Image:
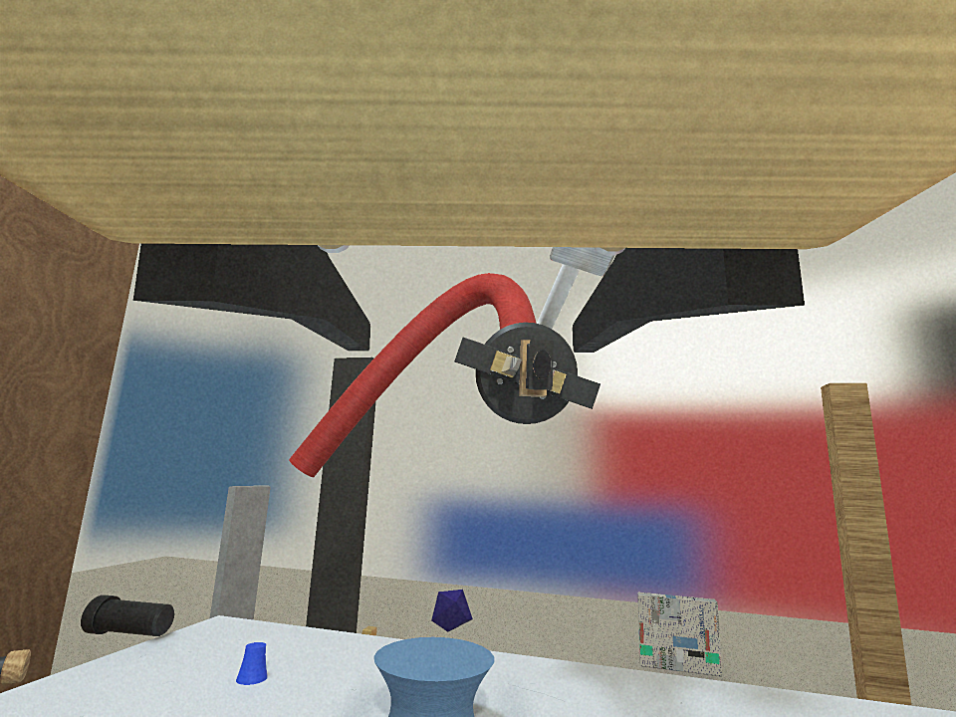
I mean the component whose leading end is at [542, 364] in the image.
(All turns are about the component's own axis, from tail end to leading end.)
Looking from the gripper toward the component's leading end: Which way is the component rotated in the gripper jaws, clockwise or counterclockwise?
clockwise
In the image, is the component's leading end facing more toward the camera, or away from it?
toward
